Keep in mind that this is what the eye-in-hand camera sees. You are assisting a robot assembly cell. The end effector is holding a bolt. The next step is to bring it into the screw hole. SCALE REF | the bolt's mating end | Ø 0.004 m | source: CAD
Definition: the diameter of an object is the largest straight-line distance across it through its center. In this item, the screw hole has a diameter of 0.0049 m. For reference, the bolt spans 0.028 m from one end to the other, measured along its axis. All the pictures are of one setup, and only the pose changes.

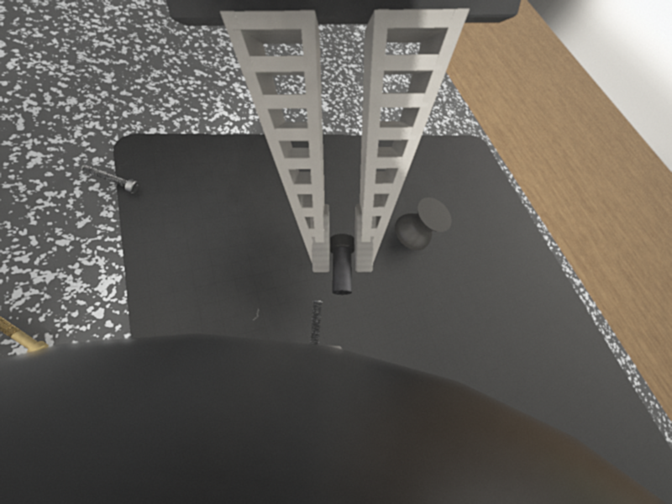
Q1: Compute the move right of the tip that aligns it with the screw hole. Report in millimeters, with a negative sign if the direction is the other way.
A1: +9.8
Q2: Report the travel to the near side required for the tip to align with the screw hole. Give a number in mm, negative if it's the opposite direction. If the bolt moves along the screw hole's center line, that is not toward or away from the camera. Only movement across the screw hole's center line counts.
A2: -0.2

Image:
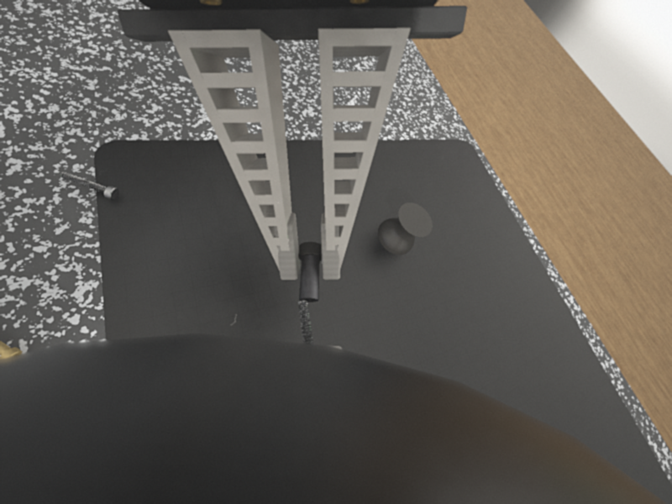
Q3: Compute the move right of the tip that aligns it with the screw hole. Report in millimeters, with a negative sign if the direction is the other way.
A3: +2.4
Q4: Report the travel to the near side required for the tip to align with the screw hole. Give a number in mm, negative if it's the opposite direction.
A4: +0.3

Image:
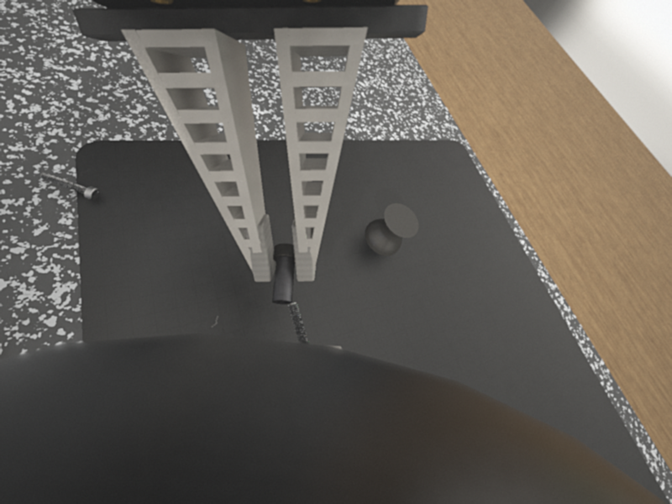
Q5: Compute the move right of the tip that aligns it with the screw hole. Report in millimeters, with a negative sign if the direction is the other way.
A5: -4.1
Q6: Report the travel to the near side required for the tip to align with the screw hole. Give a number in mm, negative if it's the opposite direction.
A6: -0.9

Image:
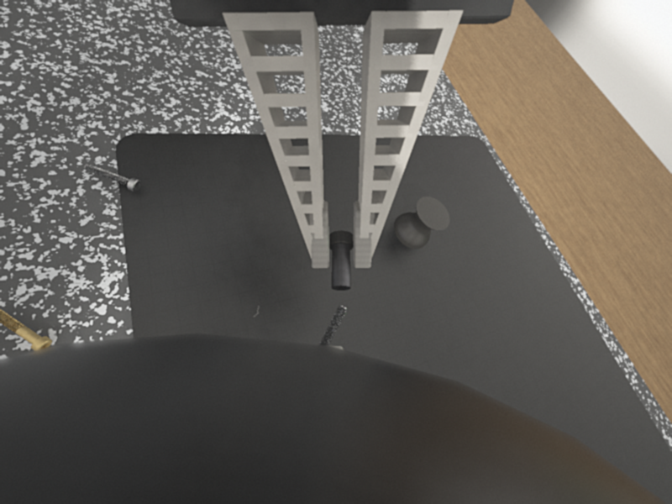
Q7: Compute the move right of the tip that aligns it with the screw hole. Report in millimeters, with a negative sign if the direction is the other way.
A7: -0.8
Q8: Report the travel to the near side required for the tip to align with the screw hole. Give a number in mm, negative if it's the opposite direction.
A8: +1.6

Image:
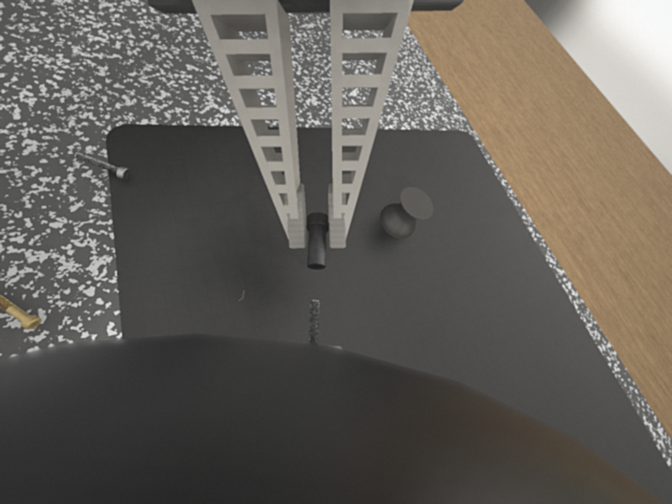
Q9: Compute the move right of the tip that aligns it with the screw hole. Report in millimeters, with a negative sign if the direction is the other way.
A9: 0.0
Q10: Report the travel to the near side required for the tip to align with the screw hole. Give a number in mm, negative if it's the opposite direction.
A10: 0.0
